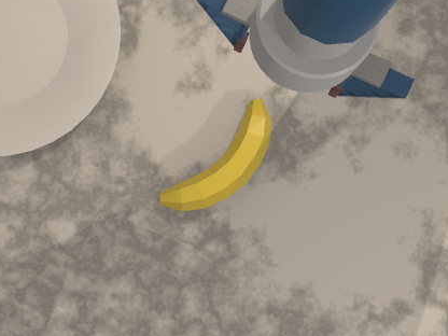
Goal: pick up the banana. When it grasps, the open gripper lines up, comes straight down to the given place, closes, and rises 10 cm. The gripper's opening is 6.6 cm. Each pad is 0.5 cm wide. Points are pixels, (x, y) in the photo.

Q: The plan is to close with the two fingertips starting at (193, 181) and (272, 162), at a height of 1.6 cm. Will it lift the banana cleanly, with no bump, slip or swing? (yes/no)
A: no
